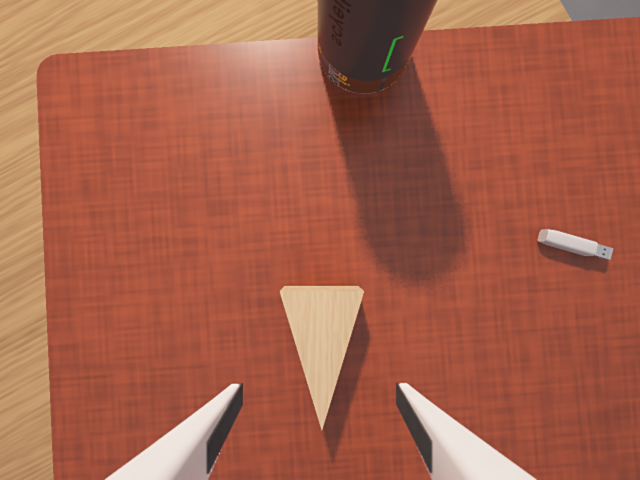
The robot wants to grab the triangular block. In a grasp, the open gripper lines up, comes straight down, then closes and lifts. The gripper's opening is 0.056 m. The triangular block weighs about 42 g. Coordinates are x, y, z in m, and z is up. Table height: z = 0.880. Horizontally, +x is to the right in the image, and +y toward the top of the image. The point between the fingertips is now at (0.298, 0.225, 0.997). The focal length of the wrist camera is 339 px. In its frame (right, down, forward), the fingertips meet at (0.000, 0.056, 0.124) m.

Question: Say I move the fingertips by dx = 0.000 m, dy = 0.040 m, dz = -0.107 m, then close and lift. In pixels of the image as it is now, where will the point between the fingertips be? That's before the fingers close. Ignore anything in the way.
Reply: (319, 268)

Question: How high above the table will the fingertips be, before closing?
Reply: 0.010 m

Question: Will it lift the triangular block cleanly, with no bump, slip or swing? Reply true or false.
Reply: false

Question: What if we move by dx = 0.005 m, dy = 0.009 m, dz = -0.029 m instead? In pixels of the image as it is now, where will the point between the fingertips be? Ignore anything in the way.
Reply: (329, 345)

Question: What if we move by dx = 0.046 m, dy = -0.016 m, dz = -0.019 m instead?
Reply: (427, 413)

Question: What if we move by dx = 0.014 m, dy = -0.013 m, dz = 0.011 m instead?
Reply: (362, 445)

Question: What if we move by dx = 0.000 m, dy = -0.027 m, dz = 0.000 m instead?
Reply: (319, 469)

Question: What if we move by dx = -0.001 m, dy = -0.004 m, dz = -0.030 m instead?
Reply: (317, 375)

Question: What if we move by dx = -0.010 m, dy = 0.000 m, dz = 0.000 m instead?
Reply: (290, 393)
